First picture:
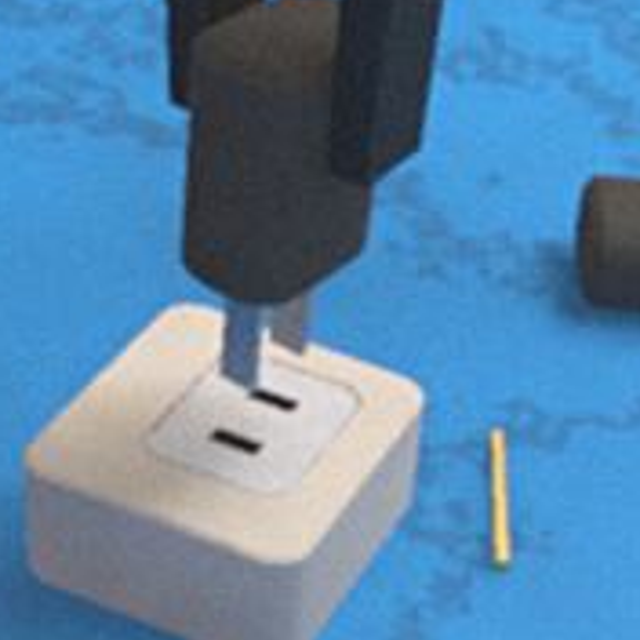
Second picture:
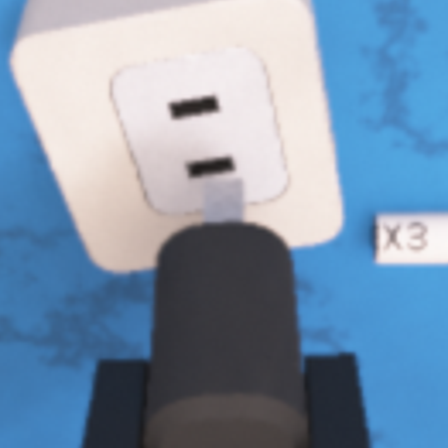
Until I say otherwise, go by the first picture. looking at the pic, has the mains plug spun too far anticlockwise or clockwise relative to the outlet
clockwise
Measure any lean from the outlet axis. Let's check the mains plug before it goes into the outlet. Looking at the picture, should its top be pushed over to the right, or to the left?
Left
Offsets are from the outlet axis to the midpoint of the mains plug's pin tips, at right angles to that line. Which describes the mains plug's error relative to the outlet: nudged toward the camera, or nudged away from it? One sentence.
It's nudged toward the camera.
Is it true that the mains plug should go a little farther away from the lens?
Yes
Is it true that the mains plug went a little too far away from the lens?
No
